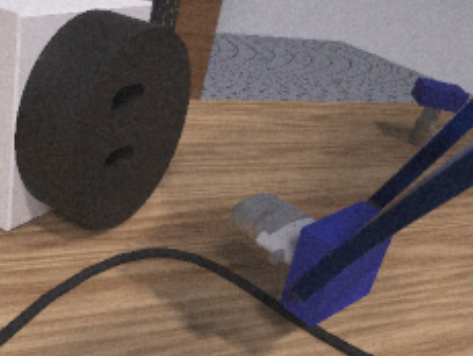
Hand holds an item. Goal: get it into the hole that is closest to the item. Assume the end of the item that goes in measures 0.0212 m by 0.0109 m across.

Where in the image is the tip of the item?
[249, 209]

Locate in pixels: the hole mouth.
[118, 161]

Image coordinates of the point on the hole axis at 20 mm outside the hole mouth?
[160, 179]

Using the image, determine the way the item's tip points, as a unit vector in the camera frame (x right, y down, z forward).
[-0.59, -0.51, 0.63]

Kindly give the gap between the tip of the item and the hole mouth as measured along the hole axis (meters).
0.0590 m

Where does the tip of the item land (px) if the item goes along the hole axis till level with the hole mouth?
[111, 151]

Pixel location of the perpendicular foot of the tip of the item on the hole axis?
[252, 218]

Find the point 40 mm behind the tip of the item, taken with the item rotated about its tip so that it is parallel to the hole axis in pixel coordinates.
[364, 257]

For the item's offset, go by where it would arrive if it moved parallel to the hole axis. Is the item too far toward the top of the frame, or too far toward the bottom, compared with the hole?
Too far toward the top

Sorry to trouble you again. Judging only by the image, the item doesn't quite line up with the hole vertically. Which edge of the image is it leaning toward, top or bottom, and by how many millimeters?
Top, 2.6 mm

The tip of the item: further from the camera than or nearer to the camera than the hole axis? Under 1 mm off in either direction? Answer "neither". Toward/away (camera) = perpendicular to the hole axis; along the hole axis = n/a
nearer

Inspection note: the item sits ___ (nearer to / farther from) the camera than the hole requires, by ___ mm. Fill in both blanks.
Nearer to, 7.7 mm

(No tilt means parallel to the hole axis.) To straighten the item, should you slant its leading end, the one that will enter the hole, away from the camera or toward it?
toward

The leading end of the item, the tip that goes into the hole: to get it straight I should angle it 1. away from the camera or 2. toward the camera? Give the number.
2

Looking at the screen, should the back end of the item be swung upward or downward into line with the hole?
upward

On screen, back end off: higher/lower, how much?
Lower, 7°

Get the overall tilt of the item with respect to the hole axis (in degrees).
18°
